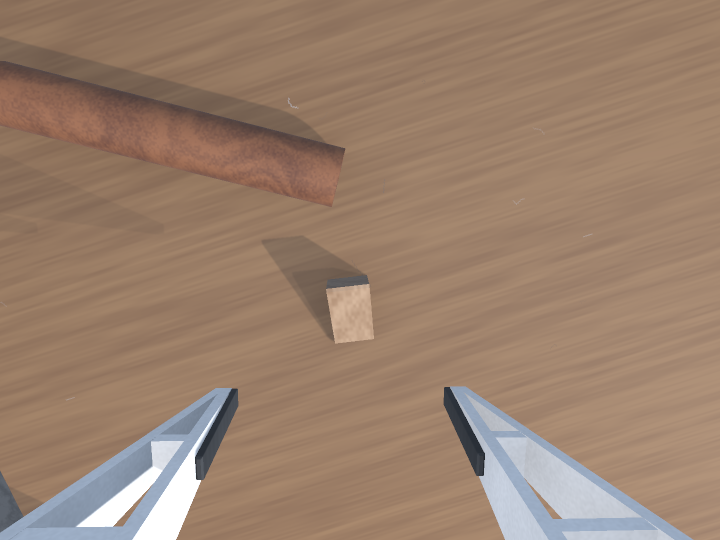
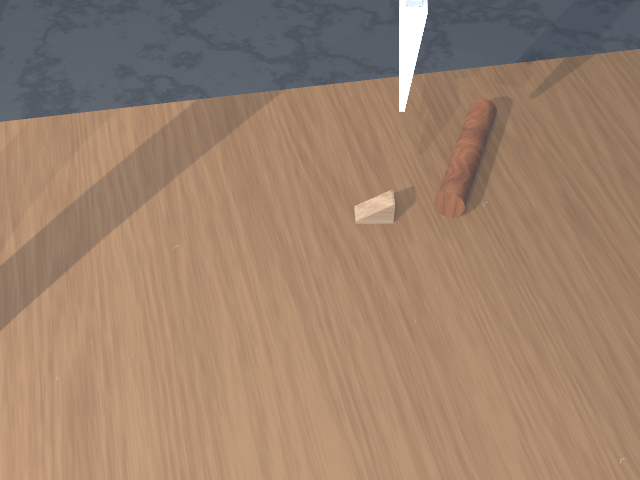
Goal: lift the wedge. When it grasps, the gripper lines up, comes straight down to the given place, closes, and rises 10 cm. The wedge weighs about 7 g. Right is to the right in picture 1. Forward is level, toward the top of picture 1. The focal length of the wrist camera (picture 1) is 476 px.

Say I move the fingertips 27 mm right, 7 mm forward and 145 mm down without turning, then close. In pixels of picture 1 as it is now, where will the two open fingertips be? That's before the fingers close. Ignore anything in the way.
[342, 269] and [436, 269]

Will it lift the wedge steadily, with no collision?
No
